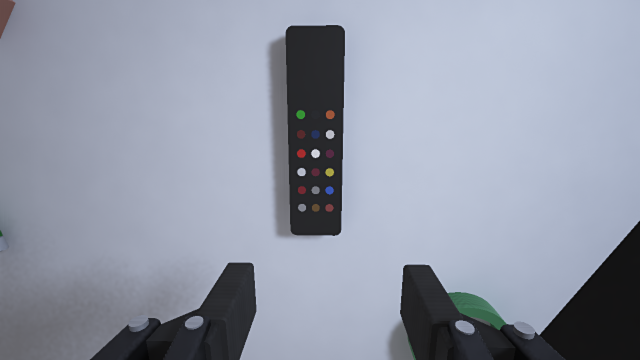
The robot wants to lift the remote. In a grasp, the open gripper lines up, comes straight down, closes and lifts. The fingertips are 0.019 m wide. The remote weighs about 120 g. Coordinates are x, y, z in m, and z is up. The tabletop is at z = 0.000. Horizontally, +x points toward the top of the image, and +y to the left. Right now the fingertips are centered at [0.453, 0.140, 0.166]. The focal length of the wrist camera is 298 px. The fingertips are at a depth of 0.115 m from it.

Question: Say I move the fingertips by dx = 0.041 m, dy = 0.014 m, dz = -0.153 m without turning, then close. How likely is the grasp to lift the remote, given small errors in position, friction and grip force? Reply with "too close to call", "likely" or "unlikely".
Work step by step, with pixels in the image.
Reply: Open fingertips: [279, 138] and [345, 138]
Their height above the table: 0.013 m
Way in: clear.
The fingers overlap it by 0.006 m from their tips.
Width at the pads: 0.045 m
Once gripped, the pads press on it head-on.
Weight: about 120 g
Center of mass: [316, 138], 0.001 m horizontally from the middle of where it's gripped
The pads can hold that.
Answer: likely

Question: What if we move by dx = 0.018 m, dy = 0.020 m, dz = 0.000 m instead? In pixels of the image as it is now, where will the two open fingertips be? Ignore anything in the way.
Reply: [198, 245] and [348, 247]

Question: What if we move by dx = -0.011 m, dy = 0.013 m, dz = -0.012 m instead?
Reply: [232, 292] and [361, 294]

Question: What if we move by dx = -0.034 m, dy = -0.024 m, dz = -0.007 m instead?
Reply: [319, 347] and [449, 350]

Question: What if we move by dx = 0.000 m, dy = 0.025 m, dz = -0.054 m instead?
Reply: [233, 230] and [333, 231]
